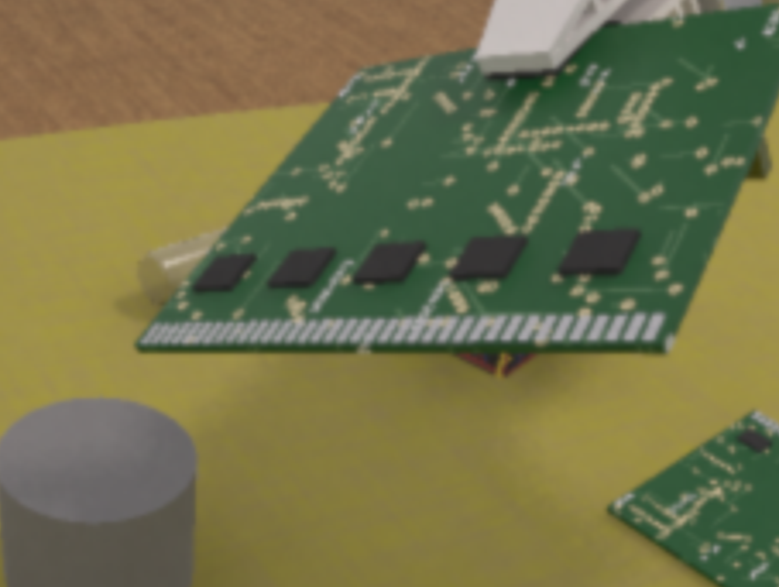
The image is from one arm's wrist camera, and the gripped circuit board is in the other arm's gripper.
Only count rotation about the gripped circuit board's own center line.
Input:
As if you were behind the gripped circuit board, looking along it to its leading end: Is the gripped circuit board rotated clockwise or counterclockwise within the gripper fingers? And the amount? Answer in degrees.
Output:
4° clockwise

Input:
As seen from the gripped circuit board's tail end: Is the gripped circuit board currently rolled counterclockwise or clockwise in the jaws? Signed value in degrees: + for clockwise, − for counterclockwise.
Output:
4
